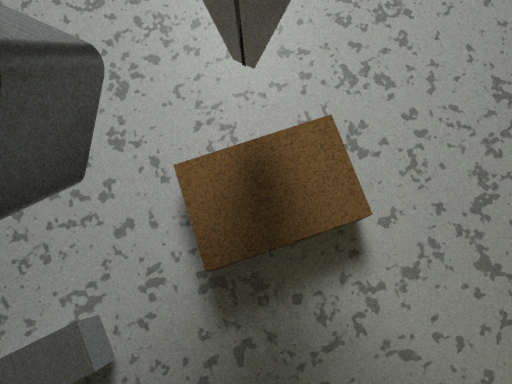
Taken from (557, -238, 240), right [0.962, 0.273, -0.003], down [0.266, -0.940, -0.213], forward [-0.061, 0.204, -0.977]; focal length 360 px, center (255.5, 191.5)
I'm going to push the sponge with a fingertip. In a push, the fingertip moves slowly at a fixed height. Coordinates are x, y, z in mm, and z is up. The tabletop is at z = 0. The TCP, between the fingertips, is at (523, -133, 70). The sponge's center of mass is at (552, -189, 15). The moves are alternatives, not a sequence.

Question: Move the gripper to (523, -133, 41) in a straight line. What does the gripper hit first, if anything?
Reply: Nothing

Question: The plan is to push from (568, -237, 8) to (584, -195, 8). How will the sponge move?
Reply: It slides, and turns counterclockwise by about 20° (seen from above).

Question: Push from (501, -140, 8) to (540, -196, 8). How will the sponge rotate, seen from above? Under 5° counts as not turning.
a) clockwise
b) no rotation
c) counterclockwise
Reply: c

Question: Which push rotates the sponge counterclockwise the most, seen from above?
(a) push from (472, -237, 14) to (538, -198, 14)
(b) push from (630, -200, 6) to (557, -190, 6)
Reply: (b)

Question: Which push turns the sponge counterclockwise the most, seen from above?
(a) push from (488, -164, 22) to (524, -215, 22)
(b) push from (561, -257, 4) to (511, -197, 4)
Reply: (a)
